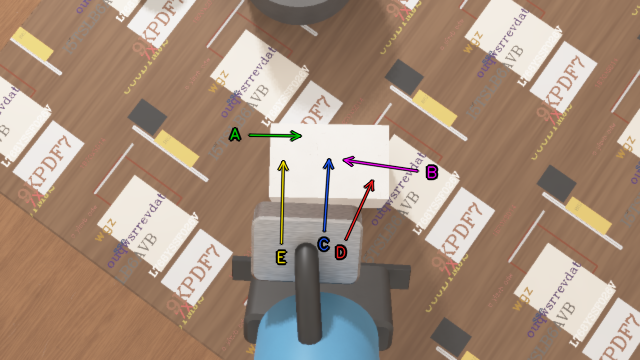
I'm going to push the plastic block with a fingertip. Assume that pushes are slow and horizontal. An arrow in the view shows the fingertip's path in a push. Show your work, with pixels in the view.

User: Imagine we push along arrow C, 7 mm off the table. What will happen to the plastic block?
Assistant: Center of mass: (328, 167)
Path: (324, 230) to (329, 160)
The line of the push goes through the center of mass.
That leaves almost no lever to turn it.
Answer: It slides along with almost no turn.
